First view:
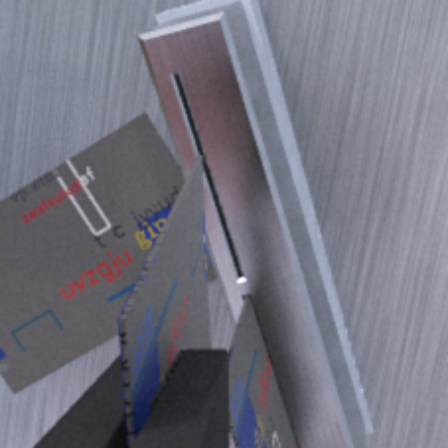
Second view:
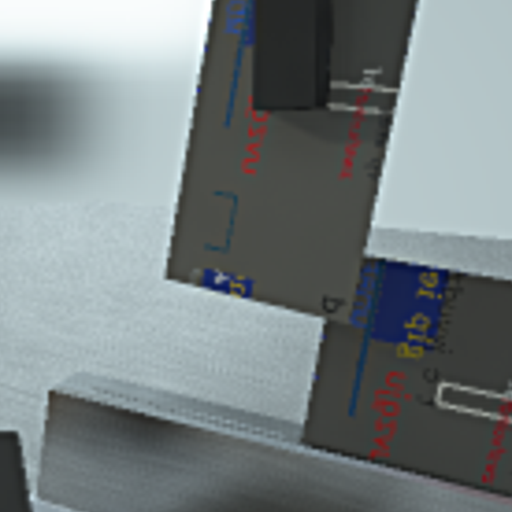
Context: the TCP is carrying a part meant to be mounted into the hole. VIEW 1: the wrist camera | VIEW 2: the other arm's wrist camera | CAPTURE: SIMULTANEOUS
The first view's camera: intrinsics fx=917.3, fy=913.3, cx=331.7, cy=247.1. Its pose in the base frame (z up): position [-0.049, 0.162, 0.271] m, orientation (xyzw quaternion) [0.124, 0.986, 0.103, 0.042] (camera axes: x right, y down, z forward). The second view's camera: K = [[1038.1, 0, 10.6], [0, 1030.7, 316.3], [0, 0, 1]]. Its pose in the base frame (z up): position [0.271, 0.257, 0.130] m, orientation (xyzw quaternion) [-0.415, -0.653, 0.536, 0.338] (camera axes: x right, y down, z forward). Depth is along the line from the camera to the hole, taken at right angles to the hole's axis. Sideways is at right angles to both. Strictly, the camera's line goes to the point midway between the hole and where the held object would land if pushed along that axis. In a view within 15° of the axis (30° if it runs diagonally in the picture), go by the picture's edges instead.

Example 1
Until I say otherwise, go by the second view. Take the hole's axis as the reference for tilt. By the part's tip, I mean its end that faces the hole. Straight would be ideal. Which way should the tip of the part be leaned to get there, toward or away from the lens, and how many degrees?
Away from the lens, 3°
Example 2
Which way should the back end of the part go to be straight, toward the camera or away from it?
Toward the camera, by 3°.
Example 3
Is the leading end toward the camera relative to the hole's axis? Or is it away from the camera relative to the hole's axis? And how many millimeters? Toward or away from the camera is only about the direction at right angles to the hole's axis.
2 mm toward
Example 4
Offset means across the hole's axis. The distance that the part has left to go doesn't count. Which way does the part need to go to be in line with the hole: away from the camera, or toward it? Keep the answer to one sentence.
It needs to go away from the camera.
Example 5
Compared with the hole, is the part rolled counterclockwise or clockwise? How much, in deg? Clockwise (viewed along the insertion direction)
15° clockwise
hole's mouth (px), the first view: [209, 180]
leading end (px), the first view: [205, 276]
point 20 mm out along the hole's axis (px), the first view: [196, 203]
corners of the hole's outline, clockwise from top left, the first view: [174, 79], [179, 78], [242, 275], [237, 276]
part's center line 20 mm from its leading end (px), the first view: [195, 312]
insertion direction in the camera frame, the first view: [0.02, -0.33, 0.94]
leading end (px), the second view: [251, 300]
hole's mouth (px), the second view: [184, 411]
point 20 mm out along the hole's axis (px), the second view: [195, 342]
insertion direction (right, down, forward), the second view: [-0.11, 0.96, 0.25]
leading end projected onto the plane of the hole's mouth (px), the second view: [230, 421]
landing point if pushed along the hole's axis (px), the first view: [226, 227]
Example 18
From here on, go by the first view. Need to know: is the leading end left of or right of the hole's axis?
right
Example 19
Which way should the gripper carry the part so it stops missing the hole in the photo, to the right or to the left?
It should carry it to the left.
